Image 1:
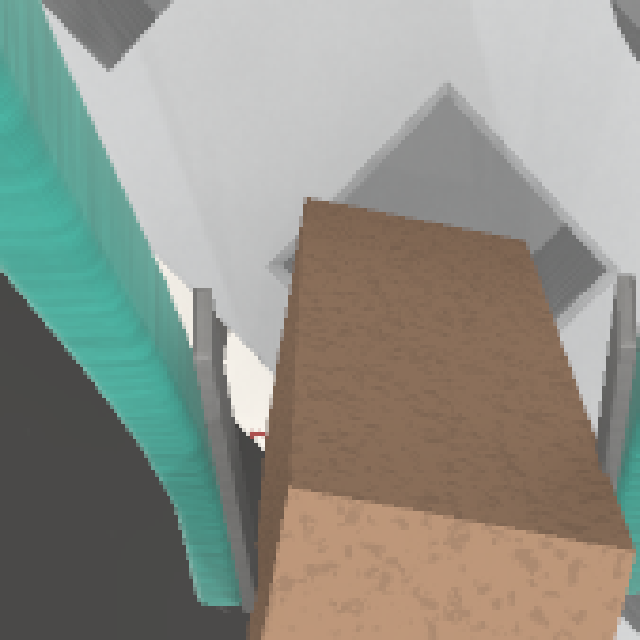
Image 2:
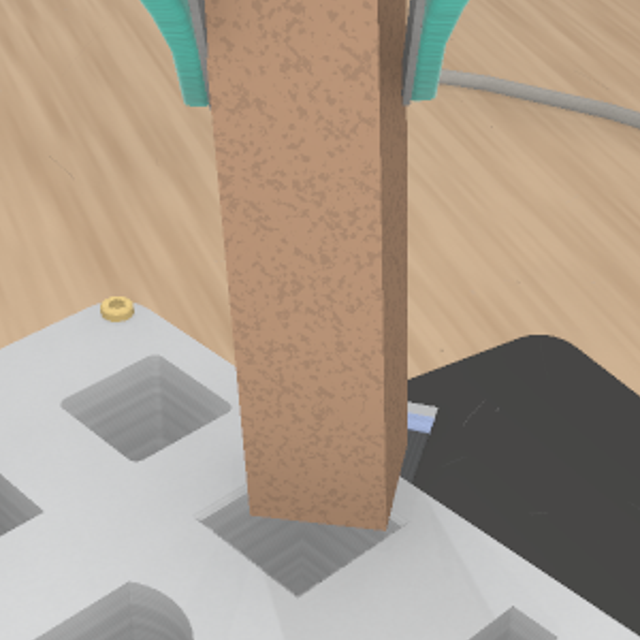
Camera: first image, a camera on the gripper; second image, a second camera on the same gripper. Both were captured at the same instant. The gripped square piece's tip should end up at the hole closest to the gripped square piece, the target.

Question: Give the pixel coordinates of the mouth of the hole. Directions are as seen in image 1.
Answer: (444, 269)
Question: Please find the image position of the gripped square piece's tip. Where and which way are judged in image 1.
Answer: (394, 331)
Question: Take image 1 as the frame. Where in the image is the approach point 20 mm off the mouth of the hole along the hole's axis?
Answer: (439, 314)
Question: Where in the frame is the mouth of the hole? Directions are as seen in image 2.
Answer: (300, 518)
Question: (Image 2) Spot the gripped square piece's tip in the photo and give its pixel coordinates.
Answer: (331, 477)
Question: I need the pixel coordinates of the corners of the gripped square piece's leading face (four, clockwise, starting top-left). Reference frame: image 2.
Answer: (280, 428), (407, 441), (386, 531), (250, 515)
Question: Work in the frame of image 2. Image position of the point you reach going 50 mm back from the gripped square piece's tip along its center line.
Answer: (318, 207)
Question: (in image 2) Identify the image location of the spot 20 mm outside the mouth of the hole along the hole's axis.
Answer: (302, 421)
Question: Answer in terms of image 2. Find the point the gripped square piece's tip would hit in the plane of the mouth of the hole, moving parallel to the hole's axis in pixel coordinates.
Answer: (330, 498)
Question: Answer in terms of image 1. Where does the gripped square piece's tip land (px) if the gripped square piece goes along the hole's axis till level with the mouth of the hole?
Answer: (396, 321)
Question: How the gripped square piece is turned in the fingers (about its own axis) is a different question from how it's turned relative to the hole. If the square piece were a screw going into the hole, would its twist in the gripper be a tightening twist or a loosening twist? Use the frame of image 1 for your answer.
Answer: It would be a tightening twist of 12.5 degrees.
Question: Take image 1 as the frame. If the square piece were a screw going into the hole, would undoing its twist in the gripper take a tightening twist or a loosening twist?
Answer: It would take a loosening twist of 12.5 degrees.
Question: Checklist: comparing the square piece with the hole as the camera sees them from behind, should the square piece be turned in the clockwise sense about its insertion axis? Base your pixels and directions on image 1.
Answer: Yes
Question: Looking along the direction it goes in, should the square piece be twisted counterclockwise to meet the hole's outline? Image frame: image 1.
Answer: No.
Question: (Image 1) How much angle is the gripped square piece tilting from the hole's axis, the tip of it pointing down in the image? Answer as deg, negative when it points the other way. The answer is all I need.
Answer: +0.6
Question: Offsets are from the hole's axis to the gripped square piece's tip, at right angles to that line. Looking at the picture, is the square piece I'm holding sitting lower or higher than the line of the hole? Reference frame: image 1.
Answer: lower
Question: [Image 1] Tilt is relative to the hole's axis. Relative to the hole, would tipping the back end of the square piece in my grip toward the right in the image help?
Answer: No
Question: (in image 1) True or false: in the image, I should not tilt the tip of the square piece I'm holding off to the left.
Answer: True
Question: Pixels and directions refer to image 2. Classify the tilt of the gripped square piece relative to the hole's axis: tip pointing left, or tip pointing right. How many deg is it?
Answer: right, 3.4°
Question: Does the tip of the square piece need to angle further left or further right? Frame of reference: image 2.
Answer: Further left
